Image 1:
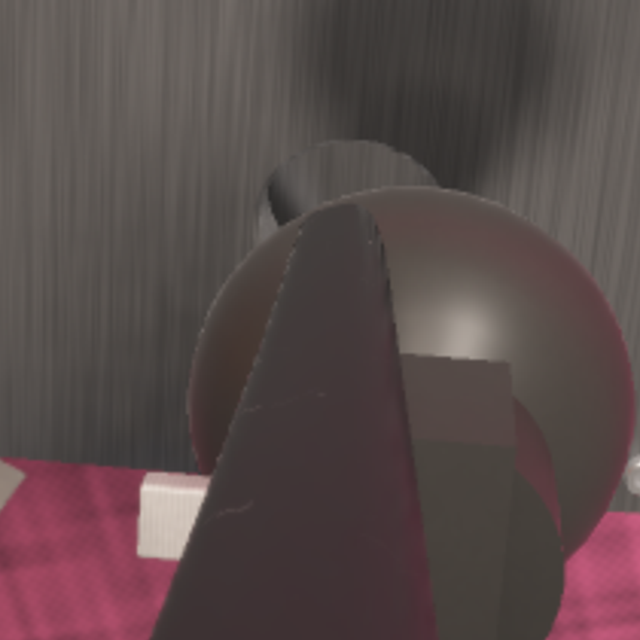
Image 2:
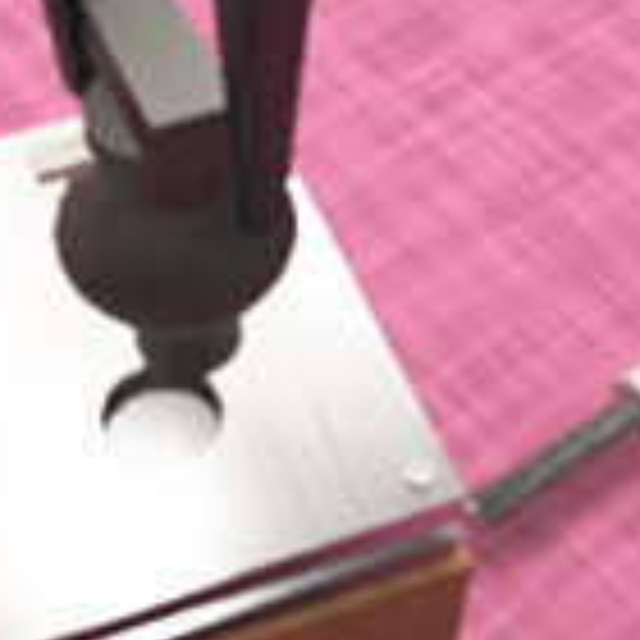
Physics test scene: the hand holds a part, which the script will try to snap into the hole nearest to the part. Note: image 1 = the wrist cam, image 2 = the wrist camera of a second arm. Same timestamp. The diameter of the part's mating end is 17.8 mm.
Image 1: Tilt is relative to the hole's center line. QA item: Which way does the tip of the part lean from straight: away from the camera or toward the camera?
The tip leans 6° away from the camera.
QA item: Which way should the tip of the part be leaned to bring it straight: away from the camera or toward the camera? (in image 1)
The tip should be leaned 6° toward the camera.
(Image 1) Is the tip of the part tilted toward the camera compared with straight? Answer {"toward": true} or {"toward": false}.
{"toward": false}
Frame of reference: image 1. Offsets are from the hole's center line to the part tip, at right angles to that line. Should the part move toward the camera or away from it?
away
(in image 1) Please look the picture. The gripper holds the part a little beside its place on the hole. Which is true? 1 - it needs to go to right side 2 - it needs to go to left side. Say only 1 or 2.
2
